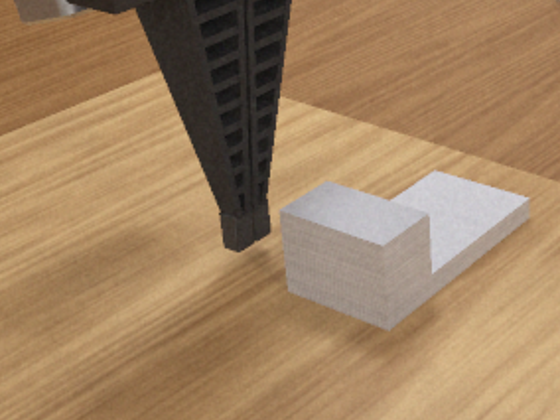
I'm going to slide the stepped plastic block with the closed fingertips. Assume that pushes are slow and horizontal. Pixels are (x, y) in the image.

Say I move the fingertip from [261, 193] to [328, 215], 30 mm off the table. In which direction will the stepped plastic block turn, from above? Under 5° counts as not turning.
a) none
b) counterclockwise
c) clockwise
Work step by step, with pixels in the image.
In the image, it goes mostly right.
The center of mass is at [389, 242]. Projected to the push's height, it's at [387, 202].
The push's line passes below the center of mass.
Pushing right, below the center of mass, turns it counterclockwise.
Answer: b
